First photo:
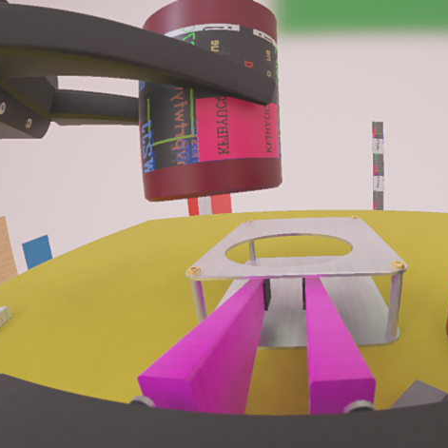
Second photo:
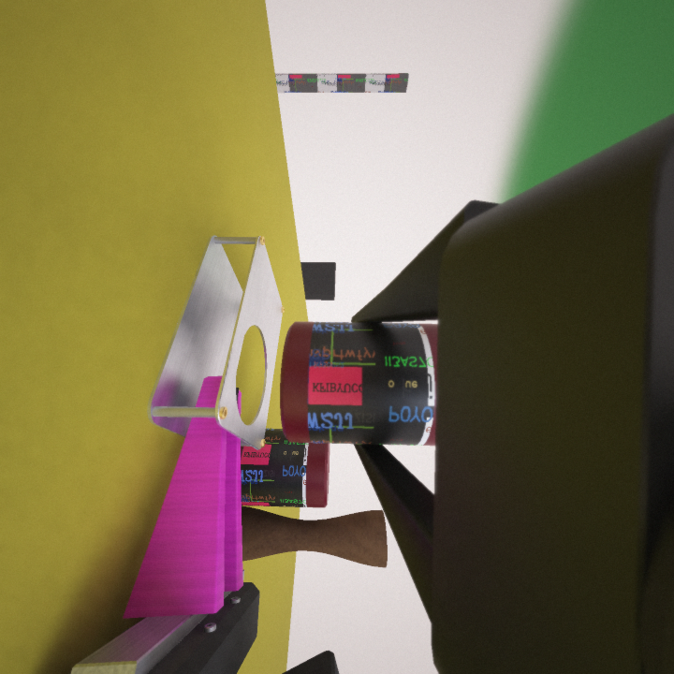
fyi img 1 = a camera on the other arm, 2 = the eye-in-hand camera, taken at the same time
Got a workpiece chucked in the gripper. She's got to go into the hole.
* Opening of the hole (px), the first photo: (288, 246)
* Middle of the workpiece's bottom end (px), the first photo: (213, 192)
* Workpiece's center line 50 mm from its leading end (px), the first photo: (208, 89)
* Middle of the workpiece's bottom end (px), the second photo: (291, 379)
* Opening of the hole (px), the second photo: (254, 373)
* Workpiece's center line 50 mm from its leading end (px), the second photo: (381, 381)
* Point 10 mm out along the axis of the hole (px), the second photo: (268, 374)
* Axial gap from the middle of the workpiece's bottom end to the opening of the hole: 32.3 mm
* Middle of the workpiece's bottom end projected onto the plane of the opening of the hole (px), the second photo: (234, 378)
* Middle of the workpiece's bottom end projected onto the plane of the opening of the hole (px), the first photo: (220, 257)
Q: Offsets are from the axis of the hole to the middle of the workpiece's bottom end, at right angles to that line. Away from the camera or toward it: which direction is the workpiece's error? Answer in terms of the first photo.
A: Toward the camera.
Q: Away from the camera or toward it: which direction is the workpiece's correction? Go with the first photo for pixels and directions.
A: Away from the camera.
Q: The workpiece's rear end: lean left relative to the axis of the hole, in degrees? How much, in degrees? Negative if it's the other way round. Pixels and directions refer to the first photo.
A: 0
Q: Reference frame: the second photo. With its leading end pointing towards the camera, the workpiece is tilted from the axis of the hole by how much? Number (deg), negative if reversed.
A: 0
